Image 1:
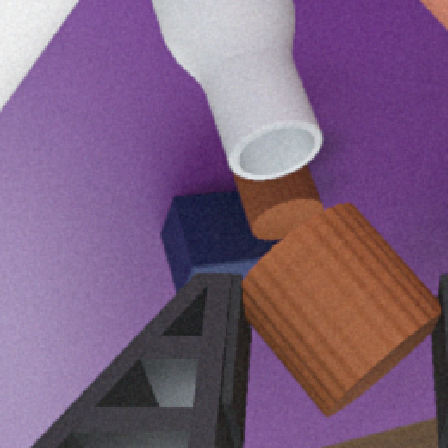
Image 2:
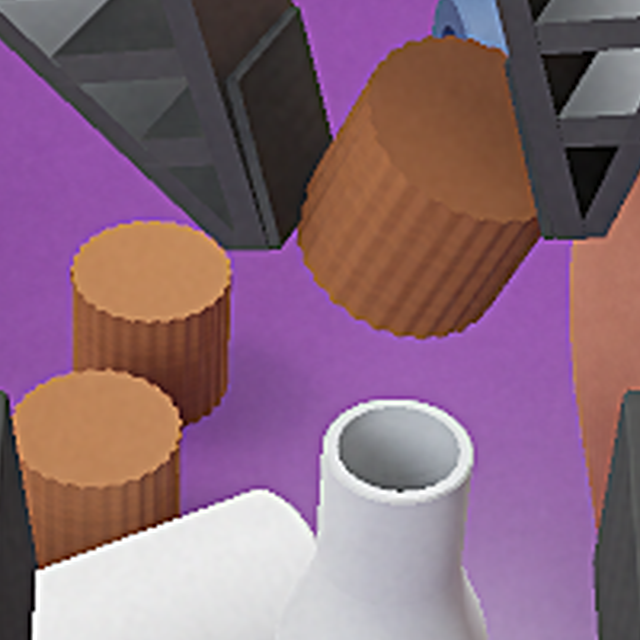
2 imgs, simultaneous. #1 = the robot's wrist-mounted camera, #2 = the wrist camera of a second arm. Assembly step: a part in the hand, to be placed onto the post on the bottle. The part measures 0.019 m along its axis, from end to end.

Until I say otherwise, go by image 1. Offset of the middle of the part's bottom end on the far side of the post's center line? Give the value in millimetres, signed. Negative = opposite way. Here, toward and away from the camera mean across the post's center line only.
-5.8

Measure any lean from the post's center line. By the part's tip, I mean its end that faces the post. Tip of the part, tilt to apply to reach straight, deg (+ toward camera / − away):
-10°

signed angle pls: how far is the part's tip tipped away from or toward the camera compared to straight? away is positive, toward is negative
-10°

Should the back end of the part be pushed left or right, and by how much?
Left, 20°

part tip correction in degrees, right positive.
20

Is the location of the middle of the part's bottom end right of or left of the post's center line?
left

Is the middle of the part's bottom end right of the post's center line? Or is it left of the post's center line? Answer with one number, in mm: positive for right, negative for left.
-2.4
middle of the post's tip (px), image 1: (277, 152)
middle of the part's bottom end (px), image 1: (295, 254)
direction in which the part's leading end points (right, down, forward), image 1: [-0.65, -0.72, 0.25]
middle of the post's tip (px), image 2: (398, 448)
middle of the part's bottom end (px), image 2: (398, 246)
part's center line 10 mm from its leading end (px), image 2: (439, 183)
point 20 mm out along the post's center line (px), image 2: (412, 284)
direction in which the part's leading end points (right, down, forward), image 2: [-0.36, 0.59, 0.72]
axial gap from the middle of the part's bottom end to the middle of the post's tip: 19.4 mm
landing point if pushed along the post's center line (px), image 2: (385, 403)
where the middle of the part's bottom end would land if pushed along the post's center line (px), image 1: (253, 137)

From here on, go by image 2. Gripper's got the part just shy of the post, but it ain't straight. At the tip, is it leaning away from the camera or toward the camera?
Away

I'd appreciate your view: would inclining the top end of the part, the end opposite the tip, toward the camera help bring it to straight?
No

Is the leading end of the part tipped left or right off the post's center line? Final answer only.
left

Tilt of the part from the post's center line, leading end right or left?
left
